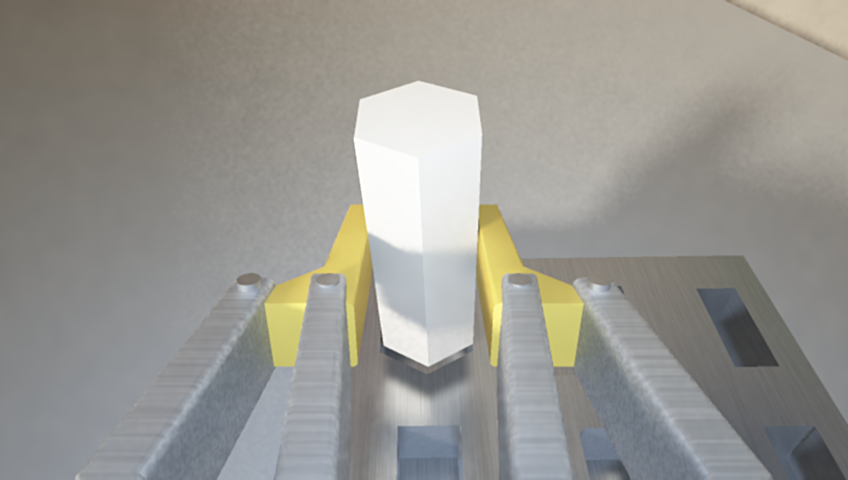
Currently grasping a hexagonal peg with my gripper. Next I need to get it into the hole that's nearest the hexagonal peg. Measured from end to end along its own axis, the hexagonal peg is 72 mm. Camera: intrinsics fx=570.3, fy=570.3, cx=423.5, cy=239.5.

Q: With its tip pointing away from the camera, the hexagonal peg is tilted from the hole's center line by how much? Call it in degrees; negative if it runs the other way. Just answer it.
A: 1
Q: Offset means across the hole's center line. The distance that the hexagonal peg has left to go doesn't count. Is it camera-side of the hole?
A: Yes.
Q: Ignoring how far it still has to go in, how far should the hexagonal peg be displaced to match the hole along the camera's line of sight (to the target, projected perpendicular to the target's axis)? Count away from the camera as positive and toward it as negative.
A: +4.6 mm
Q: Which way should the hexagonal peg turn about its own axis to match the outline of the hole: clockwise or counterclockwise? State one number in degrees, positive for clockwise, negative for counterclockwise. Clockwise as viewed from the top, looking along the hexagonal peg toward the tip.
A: -1
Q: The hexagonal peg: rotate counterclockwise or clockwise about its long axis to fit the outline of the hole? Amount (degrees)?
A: Counterclockwise, 1°
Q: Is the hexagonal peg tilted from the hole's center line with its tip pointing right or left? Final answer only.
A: Right
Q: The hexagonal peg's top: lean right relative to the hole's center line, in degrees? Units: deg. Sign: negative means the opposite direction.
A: -2
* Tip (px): [428, 323]
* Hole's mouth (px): [426, 330]
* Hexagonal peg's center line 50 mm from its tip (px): [421, 195]
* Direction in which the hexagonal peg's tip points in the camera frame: [0.03, 0.72, 0.70]
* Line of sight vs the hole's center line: 38°
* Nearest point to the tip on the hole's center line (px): [426, 312]
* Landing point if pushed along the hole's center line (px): [428, 341]
